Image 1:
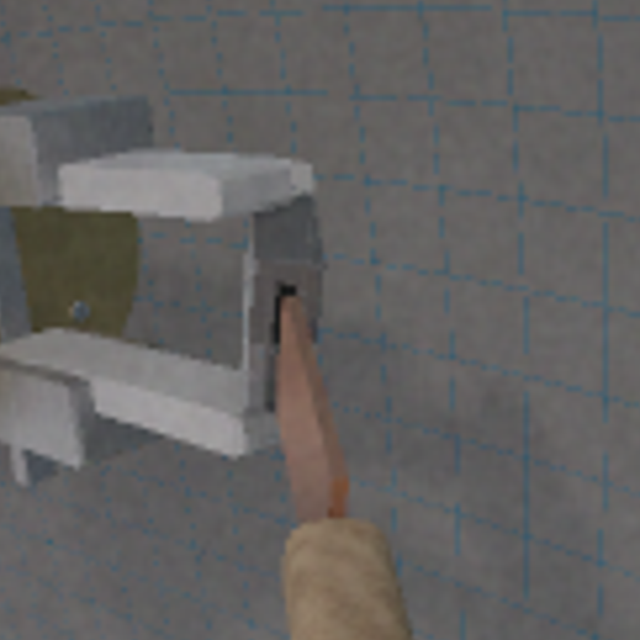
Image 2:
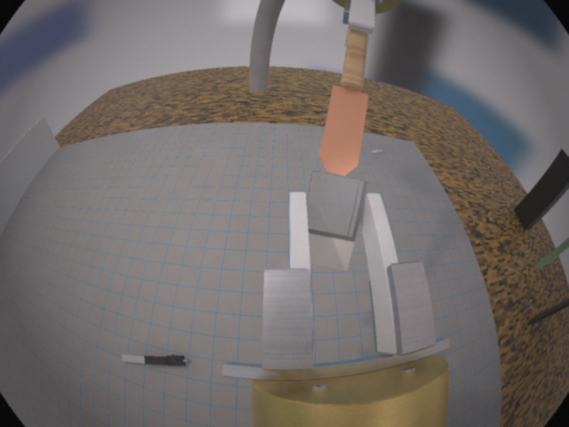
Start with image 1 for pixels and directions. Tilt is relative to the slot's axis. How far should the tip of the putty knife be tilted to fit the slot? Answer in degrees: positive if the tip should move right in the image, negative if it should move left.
+5°
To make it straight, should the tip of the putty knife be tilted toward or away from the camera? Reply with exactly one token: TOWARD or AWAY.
AWAY
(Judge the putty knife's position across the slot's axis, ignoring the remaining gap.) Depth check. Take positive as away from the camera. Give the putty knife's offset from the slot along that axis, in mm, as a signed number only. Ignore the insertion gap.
-2.6
